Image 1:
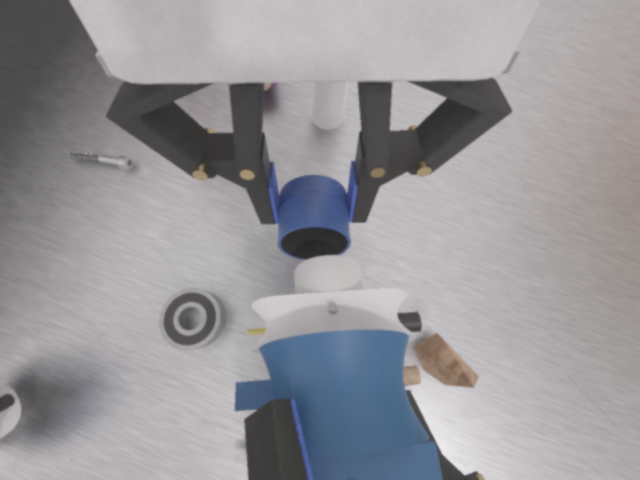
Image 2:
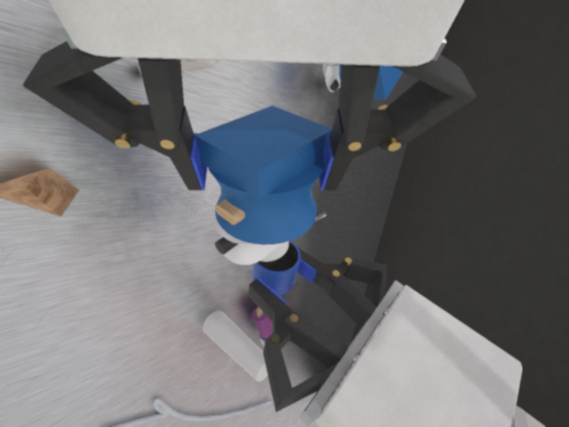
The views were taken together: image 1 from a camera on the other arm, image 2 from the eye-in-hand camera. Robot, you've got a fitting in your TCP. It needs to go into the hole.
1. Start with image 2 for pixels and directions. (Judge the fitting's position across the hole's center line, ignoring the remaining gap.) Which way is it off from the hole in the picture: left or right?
Left
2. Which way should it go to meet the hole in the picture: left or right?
Right
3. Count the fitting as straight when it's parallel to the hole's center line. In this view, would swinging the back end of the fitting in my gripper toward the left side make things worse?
Yes
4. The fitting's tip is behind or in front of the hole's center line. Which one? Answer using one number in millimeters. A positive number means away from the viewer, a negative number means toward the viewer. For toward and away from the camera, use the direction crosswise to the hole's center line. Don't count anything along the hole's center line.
-0.9
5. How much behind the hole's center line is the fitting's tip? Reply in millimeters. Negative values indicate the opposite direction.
-0.9
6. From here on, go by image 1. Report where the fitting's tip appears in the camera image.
x=327, y=268
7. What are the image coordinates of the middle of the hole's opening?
x=314, y=244
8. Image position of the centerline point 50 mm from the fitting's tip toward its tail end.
x=339, y=410
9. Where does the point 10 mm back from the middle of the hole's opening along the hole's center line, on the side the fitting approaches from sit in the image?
x=314, y=267
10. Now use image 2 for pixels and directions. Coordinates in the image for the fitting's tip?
x=266, y=244
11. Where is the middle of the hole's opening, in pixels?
x=276, y=253
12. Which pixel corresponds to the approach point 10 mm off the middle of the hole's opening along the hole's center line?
x=278, y=242
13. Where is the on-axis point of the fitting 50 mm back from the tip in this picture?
x=266, y=174
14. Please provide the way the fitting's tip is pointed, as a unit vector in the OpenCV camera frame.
[-0.04, 0.74, 0.67]
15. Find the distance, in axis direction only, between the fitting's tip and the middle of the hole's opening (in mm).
8.1 mm
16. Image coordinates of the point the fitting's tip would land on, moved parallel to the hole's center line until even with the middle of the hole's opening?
x=265, y=253
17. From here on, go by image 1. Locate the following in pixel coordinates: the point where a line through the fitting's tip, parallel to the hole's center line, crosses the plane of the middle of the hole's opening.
x=326, y=250
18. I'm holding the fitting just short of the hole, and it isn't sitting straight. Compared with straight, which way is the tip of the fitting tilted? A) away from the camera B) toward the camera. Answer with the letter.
B
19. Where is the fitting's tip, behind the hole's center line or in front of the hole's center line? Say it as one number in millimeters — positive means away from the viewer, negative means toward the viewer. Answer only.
5.0
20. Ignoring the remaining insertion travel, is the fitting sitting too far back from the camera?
Yes.
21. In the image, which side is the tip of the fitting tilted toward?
Left
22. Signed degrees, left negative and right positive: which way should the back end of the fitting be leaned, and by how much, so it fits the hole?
-3°
